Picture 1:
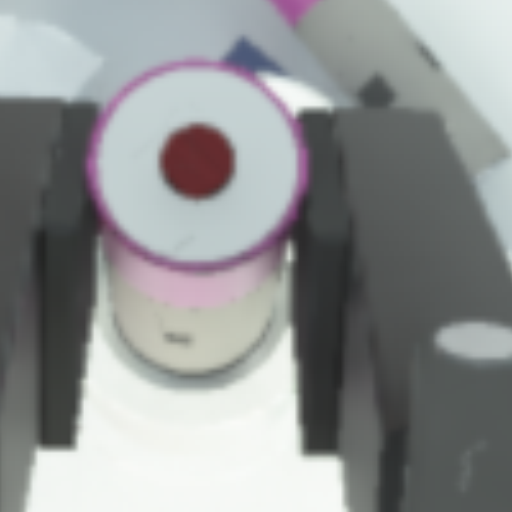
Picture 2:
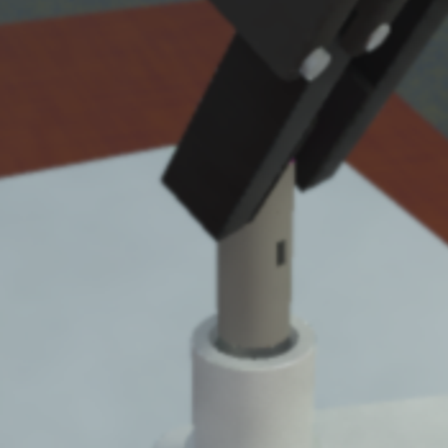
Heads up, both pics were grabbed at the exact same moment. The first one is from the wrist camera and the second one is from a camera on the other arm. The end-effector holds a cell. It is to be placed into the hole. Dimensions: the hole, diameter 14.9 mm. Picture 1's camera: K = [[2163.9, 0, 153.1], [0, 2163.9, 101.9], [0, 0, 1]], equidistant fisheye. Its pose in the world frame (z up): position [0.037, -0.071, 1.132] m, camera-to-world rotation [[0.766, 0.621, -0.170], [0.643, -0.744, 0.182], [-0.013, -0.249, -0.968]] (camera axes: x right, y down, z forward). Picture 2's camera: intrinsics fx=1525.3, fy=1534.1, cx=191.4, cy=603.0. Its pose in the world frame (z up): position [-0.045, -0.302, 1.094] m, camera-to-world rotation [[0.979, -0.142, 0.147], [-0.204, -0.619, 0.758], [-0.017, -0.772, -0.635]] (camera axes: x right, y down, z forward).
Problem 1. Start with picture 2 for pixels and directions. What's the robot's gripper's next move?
It's lined up and straight, so slide it straight in.
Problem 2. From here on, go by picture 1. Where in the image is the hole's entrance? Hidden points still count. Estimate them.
[192, 292]
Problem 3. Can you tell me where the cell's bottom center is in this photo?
[192, 290]
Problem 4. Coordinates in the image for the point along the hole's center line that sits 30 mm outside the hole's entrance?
[194, 226]
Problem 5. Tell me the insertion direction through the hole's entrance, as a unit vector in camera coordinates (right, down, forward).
[0.01, 0.25, 0.97]
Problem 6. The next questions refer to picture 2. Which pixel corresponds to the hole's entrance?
[253, 336]
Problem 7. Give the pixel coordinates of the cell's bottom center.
[253, 331]
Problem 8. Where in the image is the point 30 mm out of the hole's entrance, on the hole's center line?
[255, 190]
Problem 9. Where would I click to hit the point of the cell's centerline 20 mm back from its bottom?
[254, 236]
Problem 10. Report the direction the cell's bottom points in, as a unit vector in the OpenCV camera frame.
[0.02, 0.77, 0.63]
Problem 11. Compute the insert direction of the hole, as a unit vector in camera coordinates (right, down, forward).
[0.02, 0.77, 0.64]
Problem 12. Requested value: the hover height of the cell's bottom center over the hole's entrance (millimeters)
1.1 mm
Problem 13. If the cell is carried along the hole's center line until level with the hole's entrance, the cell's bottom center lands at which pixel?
[253, 336]
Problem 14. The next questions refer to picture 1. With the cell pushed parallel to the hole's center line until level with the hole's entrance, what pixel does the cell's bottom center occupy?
[192, 292]
